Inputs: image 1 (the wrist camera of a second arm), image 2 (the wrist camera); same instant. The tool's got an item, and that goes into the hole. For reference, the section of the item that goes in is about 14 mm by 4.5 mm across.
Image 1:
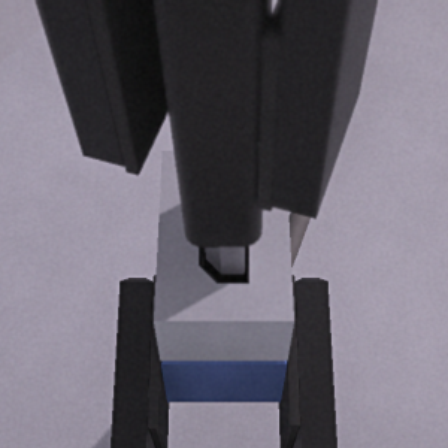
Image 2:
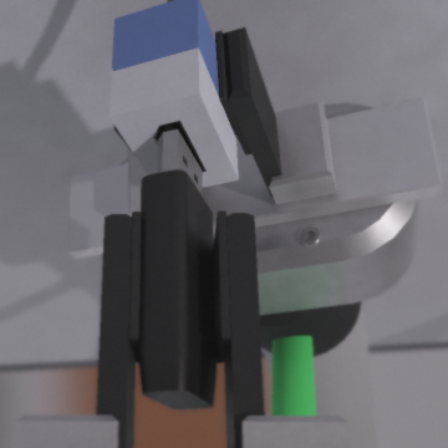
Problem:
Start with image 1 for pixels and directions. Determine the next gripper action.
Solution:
Tilt the item's tail end 4° further from the camera, pivoting on its tip. Then guide it straight in.

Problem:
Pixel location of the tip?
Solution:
(225, 224)

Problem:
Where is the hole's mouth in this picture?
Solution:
(223, 230)

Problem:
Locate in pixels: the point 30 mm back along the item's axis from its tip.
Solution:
(217, 25)

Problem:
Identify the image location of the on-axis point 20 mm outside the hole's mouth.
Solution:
(223, 105)

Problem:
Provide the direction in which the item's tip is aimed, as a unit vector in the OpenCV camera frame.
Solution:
[0.02, 0.40, 0.92]

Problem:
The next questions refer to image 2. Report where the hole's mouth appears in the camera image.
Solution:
(178, 150)

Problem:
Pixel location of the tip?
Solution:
(178, 152)

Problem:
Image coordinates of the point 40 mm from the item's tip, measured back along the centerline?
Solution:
(179, 368)

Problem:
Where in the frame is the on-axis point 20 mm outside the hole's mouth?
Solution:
(178, 247)

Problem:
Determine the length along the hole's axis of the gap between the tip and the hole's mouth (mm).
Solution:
0.6 mm

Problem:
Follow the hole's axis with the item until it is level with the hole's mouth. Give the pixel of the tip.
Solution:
(178, 149)

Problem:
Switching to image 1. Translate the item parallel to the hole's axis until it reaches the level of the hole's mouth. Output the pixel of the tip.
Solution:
(225, 227)

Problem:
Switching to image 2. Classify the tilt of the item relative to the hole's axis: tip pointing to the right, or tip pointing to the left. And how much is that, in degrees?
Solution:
0°
